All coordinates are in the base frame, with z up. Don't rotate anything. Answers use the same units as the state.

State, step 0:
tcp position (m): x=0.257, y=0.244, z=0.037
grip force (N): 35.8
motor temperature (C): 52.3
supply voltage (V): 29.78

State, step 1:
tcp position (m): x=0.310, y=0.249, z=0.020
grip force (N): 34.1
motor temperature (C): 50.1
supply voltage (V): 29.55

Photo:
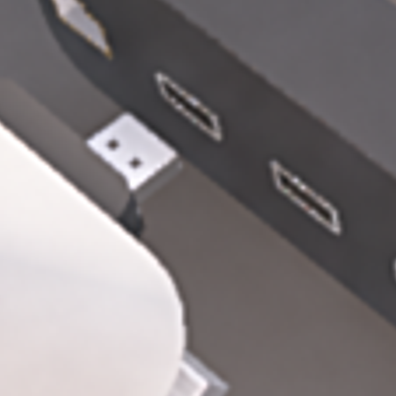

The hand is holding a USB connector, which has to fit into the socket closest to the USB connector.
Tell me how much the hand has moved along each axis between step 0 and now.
x=0.053, y=0.005, z=-0.017

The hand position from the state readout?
x=0.310, y=0.249, z=0.020

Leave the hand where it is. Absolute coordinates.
x=0.310, y=0.249, z=0.020
